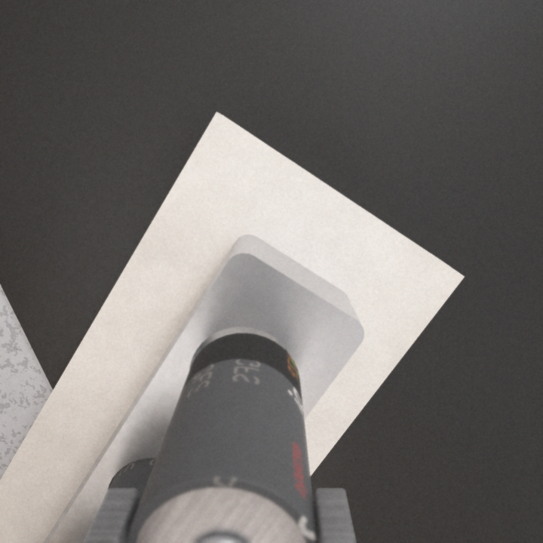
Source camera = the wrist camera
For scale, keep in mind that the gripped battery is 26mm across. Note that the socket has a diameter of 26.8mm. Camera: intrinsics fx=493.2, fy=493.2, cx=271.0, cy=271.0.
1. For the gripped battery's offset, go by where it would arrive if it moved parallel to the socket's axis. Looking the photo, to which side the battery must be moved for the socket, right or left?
Left

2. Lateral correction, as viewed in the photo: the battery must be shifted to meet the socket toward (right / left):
Left

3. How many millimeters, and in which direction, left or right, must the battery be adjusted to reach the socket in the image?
1 mm, left

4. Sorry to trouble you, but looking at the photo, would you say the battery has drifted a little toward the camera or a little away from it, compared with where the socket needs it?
toward
